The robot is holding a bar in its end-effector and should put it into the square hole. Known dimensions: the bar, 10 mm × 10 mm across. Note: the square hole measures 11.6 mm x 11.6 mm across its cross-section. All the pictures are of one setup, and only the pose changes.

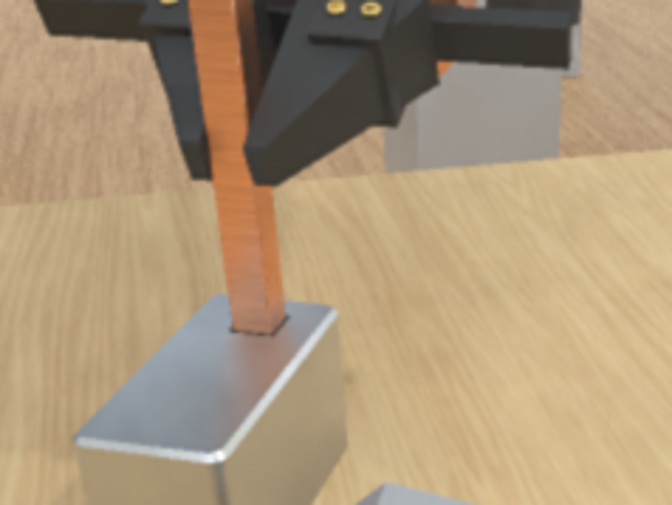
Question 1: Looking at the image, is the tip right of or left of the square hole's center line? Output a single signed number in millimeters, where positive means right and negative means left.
0.0
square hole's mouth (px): (259, 323)
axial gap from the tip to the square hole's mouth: 0.1 mm

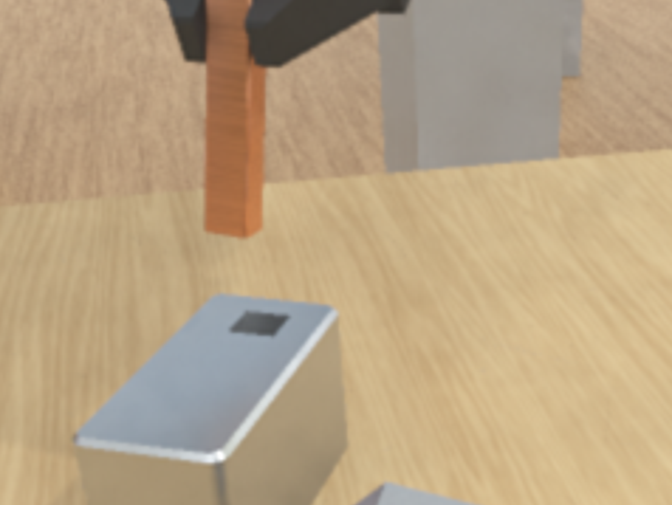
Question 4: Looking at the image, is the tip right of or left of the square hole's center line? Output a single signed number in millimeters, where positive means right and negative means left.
-3.2
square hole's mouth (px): (259, 323)
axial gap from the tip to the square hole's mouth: 24.2 mm

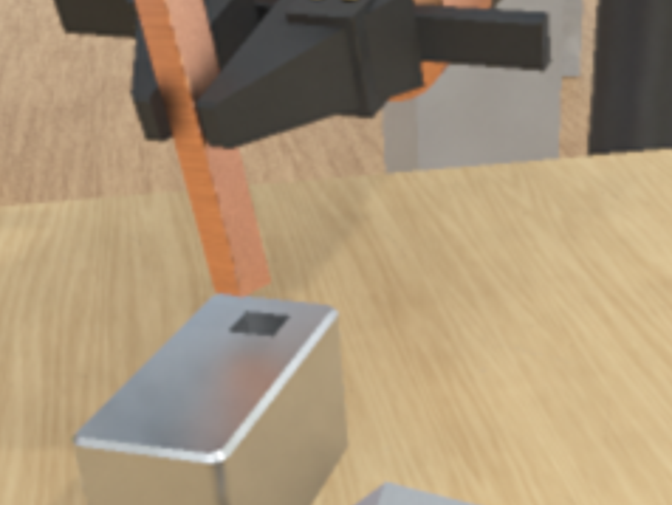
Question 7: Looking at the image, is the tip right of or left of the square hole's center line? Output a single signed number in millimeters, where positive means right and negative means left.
-2.8
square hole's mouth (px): (259, 323)
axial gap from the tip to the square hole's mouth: 8.4 mm

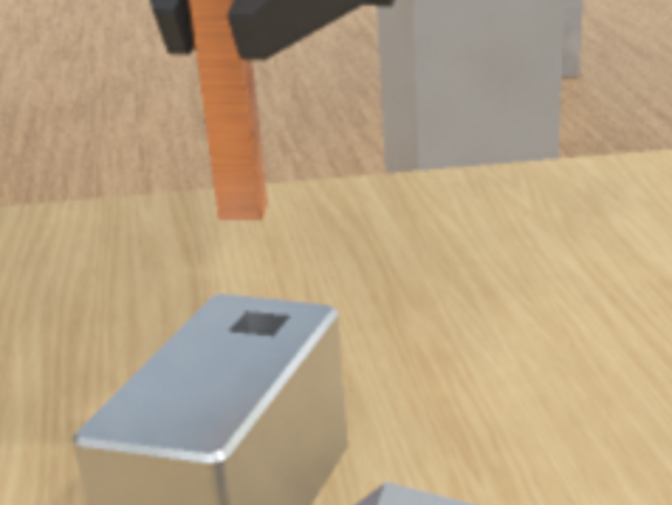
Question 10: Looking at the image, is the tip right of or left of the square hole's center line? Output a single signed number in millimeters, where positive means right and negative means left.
-0.6
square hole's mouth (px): (259, 323)
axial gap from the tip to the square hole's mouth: 26.6 mm

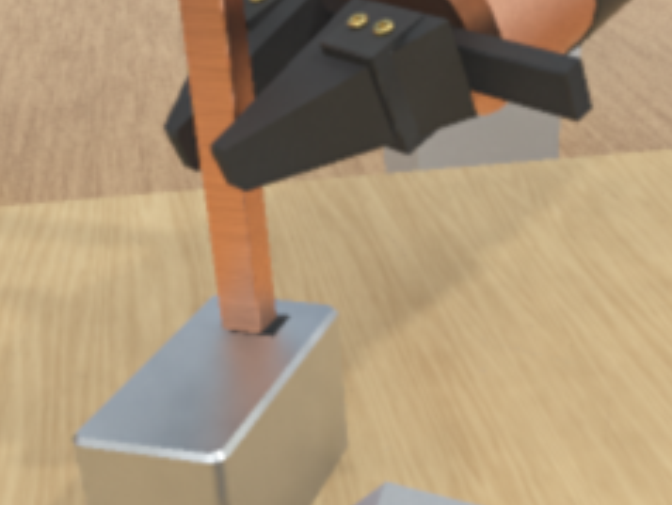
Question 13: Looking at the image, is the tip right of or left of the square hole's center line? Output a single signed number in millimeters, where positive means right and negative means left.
-2.3
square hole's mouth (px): (259, 323)
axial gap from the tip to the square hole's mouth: 0.4 mm

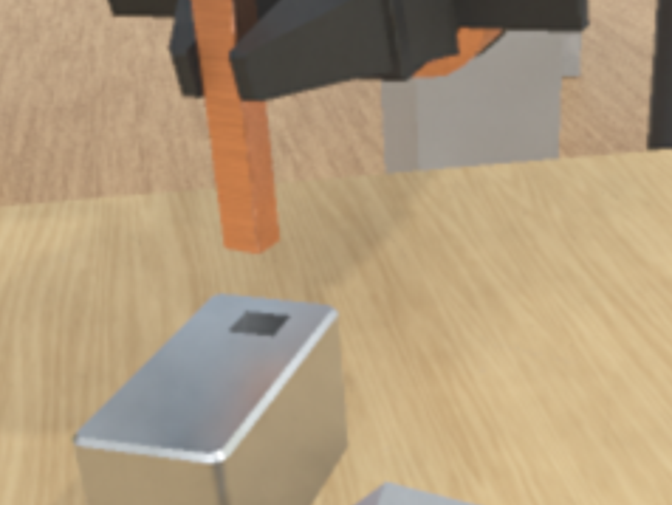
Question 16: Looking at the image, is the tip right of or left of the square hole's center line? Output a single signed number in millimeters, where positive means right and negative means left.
0.5
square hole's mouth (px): (259, 323)
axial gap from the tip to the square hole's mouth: 16.4 mm

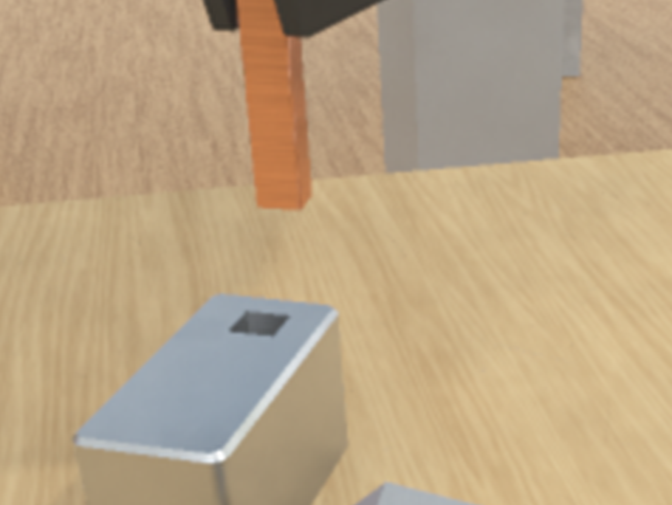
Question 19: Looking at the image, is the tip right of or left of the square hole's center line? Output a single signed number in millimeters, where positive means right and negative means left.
8.7
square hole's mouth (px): (259, 323)
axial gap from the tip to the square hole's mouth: 33.2 mm

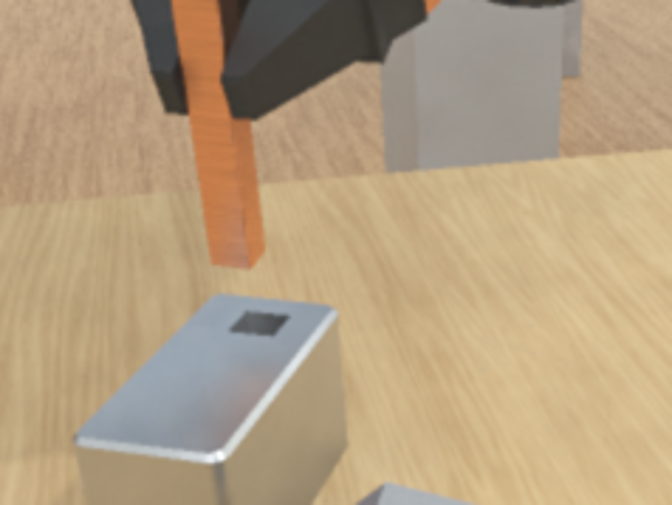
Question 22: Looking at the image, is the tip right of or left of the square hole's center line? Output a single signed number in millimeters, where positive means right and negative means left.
-3.0
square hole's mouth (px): (259, 323)
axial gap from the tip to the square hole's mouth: 16.2 mm
